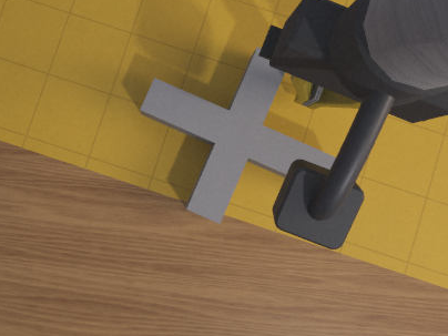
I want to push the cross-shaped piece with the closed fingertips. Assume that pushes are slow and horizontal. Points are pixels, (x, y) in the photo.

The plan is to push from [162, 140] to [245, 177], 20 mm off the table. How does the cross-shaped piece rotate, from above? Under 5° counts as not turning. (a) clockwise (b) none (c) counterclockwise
c
